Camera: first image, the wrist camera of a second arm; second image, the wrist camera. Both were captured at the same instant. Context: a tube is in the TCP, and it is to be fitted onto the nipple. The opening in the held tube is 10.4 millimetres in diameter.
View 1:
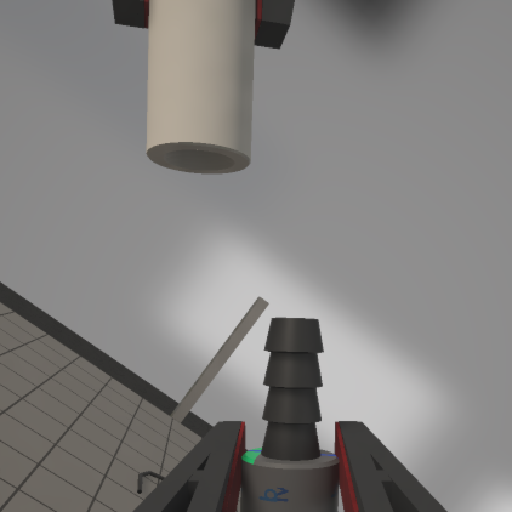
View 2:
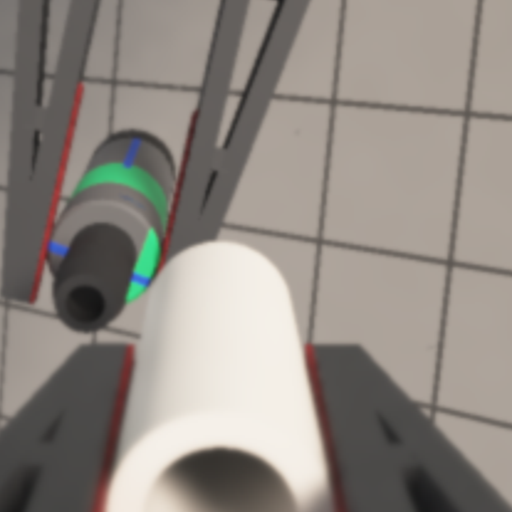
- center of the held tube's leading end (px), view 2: (219, 310)
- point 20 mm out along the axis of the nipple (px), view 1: (298, 196)
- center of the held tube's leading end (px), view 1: (199, 160)

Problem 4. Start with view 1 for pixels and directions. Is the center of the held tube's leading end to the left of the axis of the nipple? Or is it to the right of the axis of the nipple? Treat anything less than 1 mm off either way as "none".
left
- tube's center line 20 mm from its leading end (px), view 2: (219, 376)
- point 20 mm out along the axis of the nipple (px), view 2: (65, 360)
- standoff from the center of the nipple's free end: 22.3 mm
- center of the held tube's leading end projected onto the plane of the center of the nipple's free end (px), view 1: (195, 313)

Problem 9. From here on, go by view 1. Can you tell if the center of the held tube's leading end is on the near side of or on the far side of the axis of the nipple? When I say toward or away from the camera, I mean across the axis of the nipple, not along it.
near side

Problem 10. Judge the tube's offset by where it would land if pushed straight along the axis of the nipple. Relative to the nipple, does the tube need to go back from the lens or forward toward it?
Back from the lens, 9.0 mm.
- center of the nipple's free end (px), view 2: (85, 304)
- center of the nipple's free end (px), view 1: (295, 318)
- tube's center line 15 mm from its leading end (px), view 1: (201, 55)
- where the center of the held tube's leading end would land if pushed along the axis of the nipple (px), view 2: (218, 254)

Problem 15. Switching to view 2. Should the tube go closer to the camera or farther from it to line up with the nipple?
Farther
